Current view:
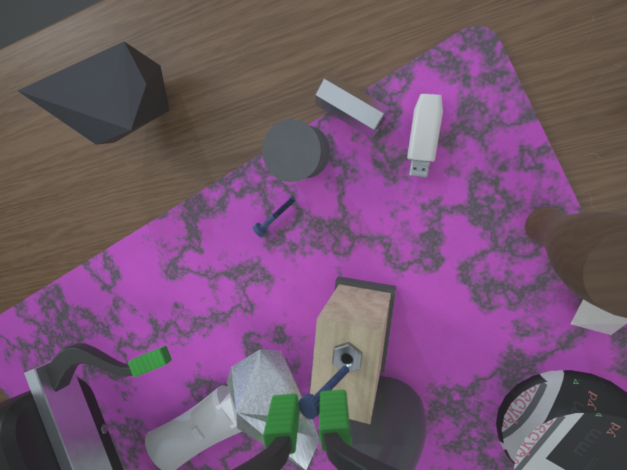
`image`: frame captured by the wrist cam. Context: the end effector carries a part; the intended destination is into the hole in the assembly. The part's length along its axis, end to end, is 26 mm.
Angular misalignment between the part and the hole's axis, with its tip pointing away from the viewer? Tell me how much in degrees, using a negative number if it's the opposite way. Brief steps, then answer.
Tip at (346, 368)
20 mm back along its center line: (317, 398)
If it were straight, that would be at (334, 401)
The difference has a component of 5.7 px away from the viewer
At about 2.66 px/mm, that's 5.7 / 2.66 = 2.1 mm
Its rear end leans asin(2.1 / 20) = 6° that way, so its tip points toward the viewer
Final answer: -6
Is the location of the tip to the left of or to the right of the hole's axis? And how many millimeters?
right, 1.0 mm
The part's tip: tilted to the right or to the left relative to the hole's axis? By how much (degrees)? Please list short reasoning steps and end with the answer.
Tip at (346, 368)
20 mm back along its center line: (317, 398)
If it were straight, that would be at (334, 401)
The difference has a component of 17.6 px to the left
At about 3.16 px/mm, that's 17.6 / 3.16 = 5.6 mm
Its rear end leans asin(5.6 / 20) = 16° that way, so its tip points to the right
Final answer: right, 16 degrees
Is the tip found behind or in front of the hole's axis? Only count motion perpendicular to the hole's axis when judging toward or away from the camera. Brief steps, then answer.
Tip at (346, 368), hole at (346, 359)
Gap along the axis ≈ 1.5 mm
Pushed straight in, it lands at (346, 366)
Its miss has a component of 6.3 px away from the viewer
Scale that way ≈ 2.38 px/mm
Offset = 6.3 / 2.38 = 2.6 mm
Final answer: behind
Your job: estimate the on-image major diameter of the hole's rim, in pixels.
12 px
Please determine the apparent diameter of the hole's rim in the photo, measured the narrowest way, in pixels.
11 px
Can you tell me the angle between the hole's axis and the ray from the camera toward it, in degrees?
31 degrees
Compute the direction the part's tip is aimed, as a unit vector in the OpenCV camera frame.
[0.54, -0.19, 0.82]
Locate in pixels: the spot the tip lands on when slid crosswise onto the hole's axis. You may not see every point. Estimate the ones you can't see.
(345, 361)
